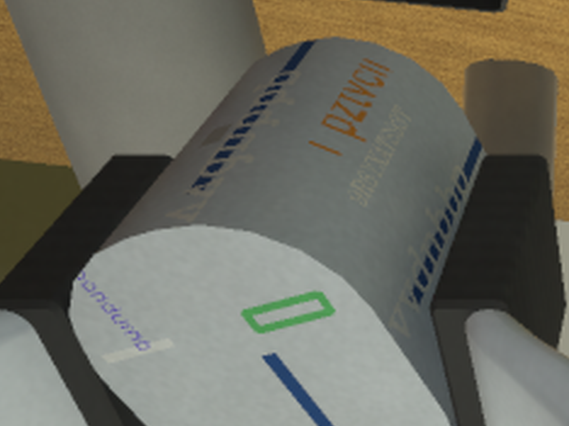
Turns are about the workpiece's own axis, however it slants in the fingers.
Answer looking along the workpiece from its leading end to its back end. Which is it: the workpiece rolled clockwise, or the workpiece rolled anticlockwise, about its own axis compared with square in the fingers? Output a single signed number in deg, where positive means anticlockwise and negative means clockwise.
-18
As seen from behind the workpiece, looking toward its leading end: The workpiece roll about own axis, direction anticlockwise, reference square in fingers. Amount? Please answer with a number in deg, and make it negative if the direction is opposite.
18
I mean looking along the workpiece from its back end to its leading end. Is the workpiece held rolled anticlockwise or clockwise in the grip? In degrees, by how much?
Anticlockwise, 18°
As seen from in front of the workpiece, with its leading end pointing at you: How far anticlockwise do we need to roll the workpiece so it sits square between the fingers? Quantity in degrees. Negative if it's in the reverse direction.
18
